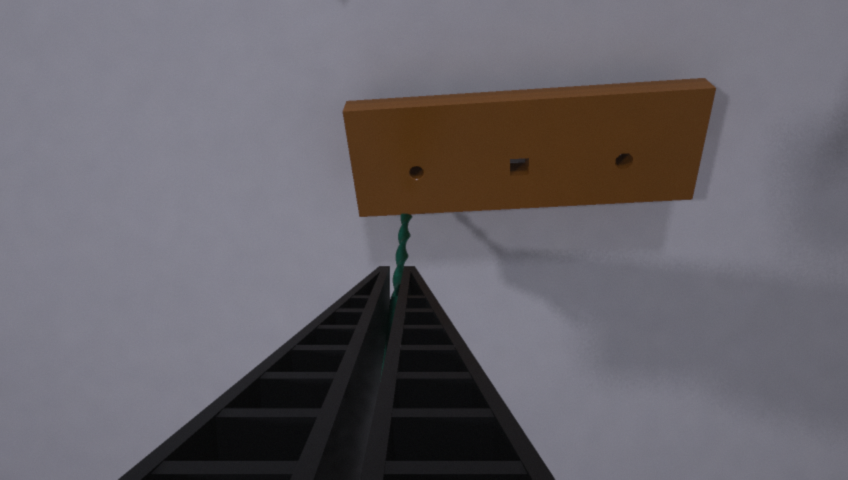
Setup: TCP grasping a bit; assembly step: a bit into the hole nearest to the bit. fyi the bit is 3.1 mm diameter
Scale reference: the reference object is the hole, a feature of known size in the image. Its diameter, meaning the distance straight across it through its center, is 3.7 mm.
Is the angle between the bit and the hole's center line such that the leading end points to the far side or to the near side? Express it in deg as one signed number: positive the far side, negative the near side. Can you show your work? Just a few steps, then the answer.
Leading end at [406, 215]
20 mm back along its center line: [400, 267]
If it were straight, that would be at [402, 262]
The difference has a component of 6.2 px to the far side
At about 3.51 px/mm, that's 6.2 / 3.51 = 1.8 mm
Its rear end leans asin(1.8 / 20) = 5° that way, so its leading end points to the near side
=> -5
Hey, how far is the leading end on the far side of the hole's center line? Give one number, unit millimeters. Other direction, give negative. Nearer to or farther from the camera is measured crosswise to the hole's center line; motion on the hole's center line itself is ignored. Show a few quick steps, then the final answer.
Leading end at [406, 215], hole at [416, 172]
Gap along the axis ≈ 7.3 mm
Pushed straight in, it lands at [407, 201]
Its miss has a component of 28.9 px to the far side
Scale that way ≈ 3.35 px/mm
Offset = 28.9 / 3.35 = 8.6 mm
=> 8.6
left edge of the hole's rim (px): [409, 172]
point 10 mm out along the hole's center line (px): [415, 192]
